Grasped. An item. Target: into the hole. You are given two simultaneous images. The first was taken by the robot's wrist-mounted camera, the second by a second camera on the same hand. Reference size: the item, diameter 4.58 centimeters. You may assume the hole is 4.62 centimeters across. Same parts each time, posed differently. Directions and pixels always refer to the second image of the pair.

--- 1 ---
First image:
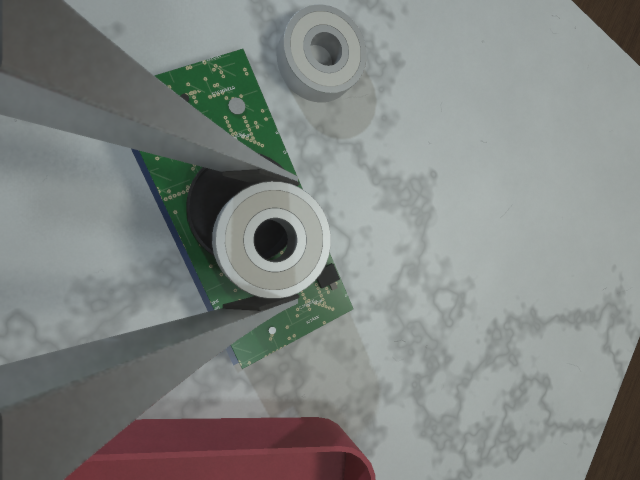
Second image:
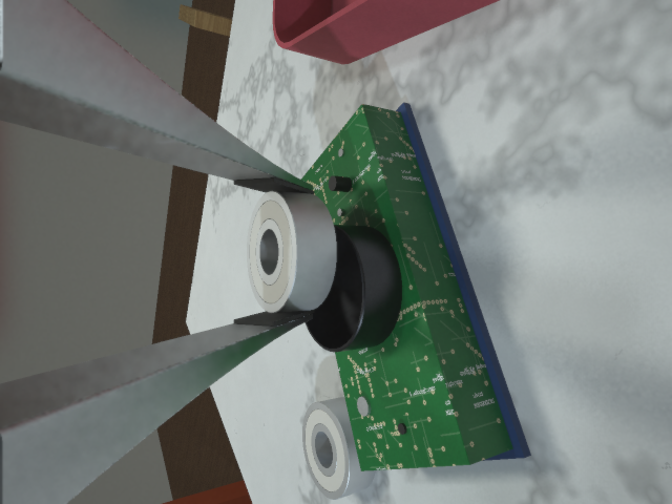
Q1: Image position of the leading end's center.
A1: (305, 251)

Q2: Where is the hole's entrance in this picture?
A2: (327, 287)

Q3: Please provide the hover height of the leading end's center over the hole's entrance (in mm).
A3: 4.9 mm

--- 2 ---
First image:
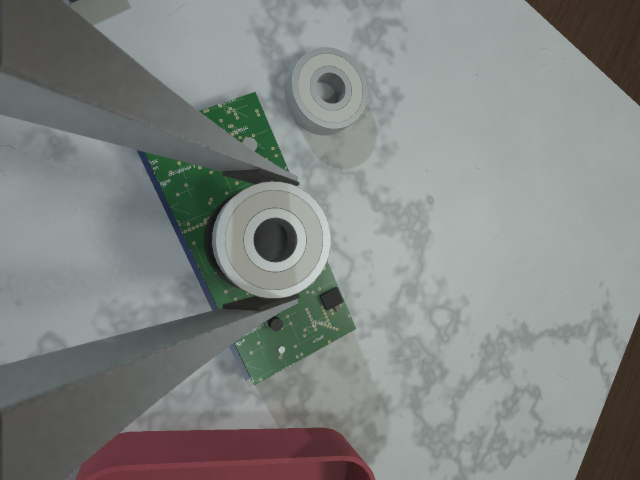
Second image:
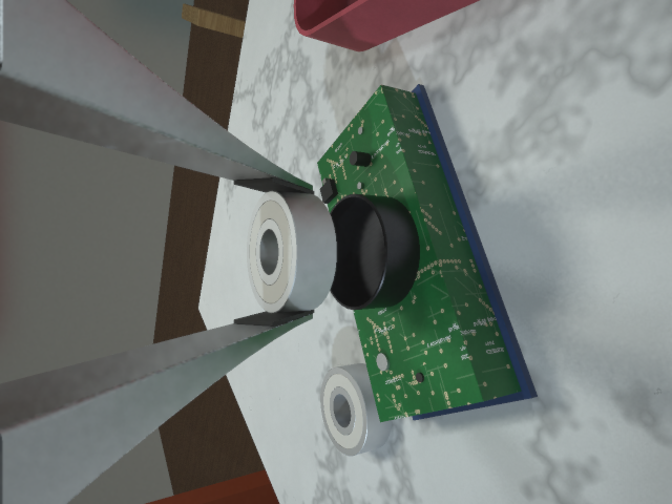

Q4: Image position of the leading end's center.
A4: (305, 251)

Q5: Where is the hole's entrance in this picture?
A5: (350, 251)

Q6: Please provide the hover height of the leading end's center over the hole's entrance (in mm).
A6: 21.3 mm

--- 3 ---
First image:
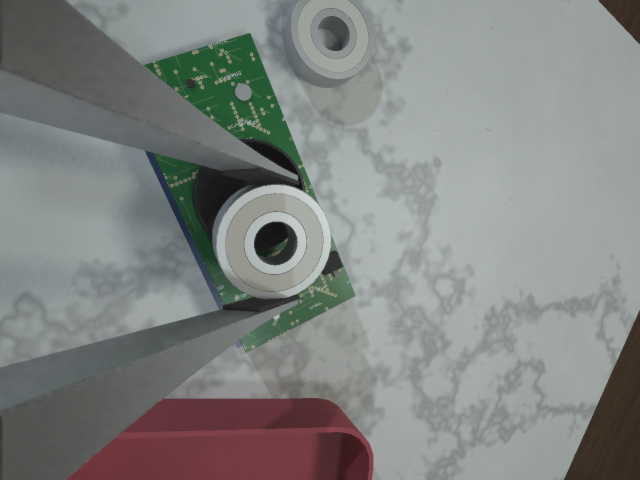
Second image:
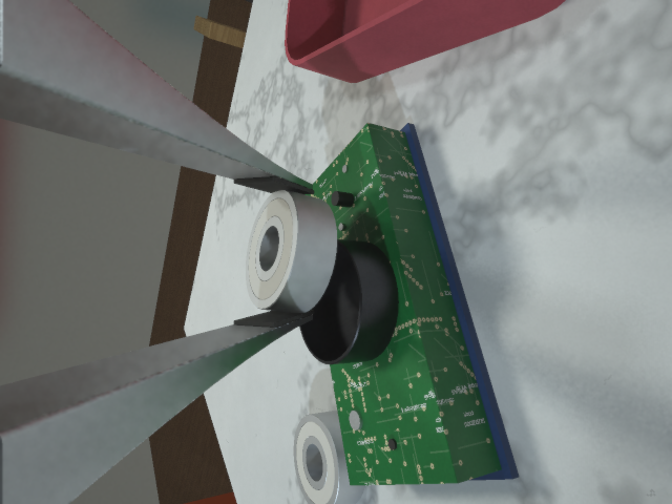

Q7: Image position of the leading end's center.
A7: (305, 255)

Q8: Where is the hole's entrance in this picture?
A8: (325, 300)

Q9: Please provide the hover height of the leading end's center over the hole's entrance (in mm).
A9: 6.6 mm

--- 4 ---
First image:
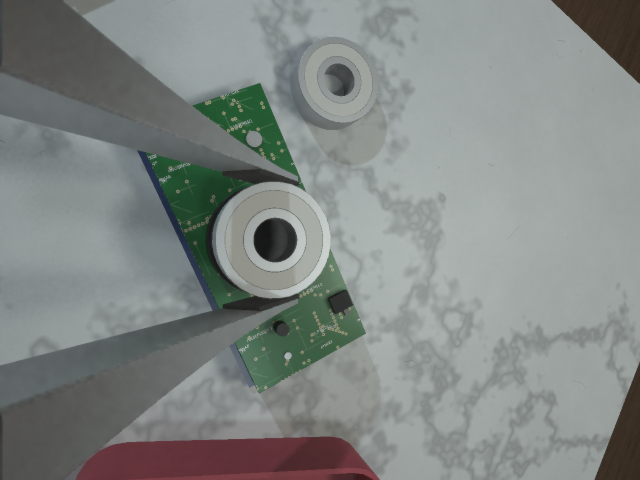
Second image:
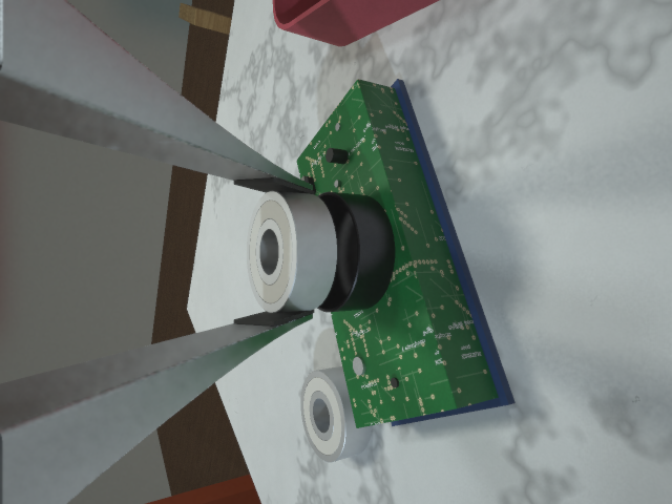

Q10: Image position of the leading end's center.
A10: (305, 252)

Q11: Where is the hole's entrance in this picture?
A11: (324, 252)

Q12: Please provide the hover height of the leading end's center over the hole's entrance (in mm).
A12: 8.7 mm

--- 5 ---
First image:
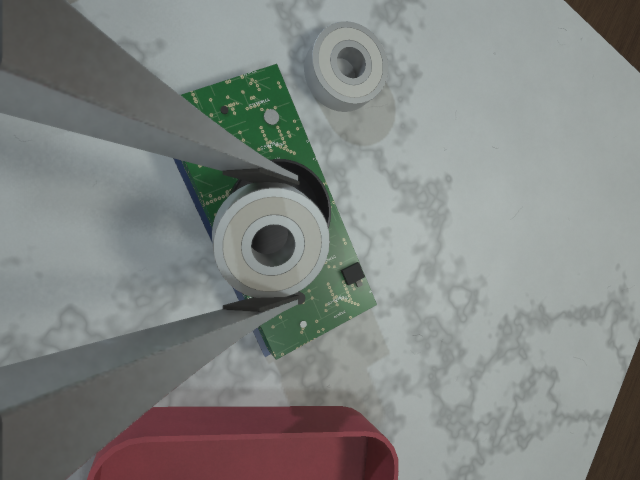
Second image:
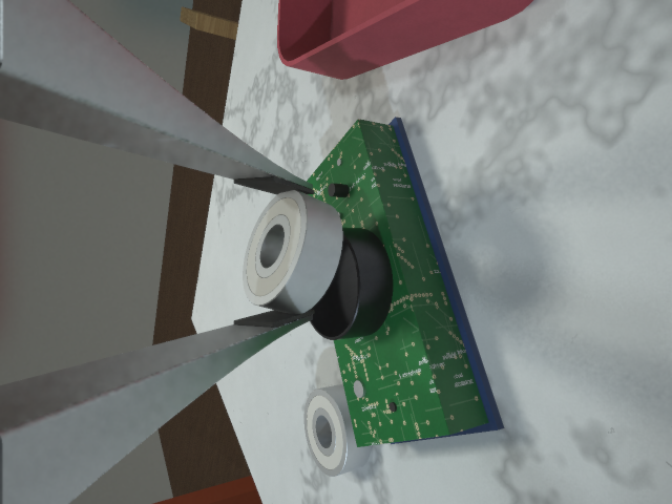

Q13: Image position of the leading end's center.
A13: (306, 257)

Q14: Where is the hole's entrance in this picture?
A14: (326, 283)

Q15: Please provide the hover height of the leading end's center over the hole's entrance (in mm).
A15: 15.7 mm
